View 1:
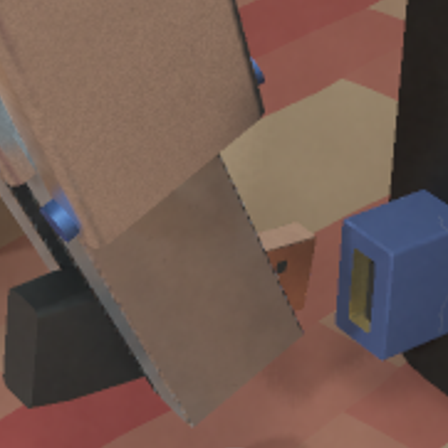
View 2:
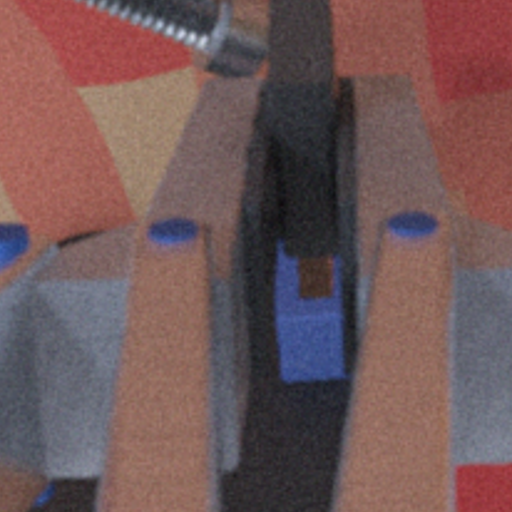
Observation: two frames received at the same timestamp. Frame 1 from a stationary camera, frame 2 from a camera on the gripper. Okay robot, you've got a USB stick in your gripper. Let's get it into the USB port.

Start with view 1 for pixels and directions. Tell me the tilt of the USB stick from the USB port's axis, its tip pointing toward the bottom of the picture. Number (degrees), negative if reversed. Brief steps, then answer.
Tip at (301, 265)
30 mm back along its center line: (121, 319)
If it were straight, that would be at (118, 335)
The difference has a component of 14.0 px toward the top of the picture
At about 7.65 px/mm, that's 14.0 / 7.65 = 1.8 mm
Its tail end leans asin(1.8 / 30) = 3° that way, so its tip points toward the bottom of the picture
=> 3
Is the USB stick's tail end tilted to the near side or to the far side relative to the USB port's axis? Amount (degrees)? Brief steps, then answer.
If it were straight, the USB stick would be seen about 58° from end-on
It's seen about 54° from end-on
Its tail end leans 58 - 54 = 4° to the near side, so its tip points to the far side
=> 4° to the near side
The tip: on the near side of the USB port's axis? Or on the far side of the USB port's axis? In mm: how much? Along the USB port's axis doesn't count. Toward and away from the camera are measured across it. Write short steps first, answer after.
View 1: tip at (301, 265), USB port at (361, 291)
View 2: tip at (316, 260), USB port at (314, 265)
Let g be the gap along the axis, d the offset away from view 1's camera, and s the offset downward in view 1
s ≈ -6.4 mm
In view 1 it looks 6.4 mm out along the axis: 0.84 g + 0.55 d + 0.01 s = 6.4
In view 2 it looks 0.4 mm across the axis (right is positive): 0.76 d - 0.65 s = 0.4
Solving: g = 10.9 mm, d = -4.9 mm
=> 4.9 mm to the near side
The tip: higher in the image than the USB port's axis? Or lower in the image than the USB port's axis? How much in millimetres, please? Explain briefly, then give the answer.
Tip at (301, 265), USB port at (361, 291)
Gap along the axis ≈ 11.1 mm
Pushed straight in, it lands at (363, 241)
Its miss has a component of 45.2 px toward the top of the picture
Scale that way ≈ 7.01 px/mm
Offset = 45.2 / 7.01 = 6.4 mm
=> 6.4 mm higher
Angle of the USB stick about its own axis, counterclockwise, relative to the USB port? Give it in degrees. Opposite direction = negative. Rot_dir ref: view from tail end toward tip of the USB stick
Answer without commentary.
-3
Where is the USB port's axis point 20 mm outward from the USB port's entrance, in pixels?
(249, 335)
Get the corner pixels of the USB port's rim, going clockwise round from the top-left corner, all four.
(353, 246), (375, 262), (369, 334), (348, 318)
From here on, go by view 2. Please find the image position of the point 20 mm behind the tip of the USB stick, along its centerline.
(309, 170)
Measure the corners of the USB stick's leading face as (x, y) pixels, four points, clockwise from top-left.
(300, 224), (332, 223), (333, 296), (300, 297)
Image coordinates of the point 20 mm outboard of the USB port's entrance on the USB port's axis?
(308, 171)
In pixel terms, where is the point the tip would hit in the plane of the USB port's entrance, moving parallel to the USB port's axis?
(319, 309)
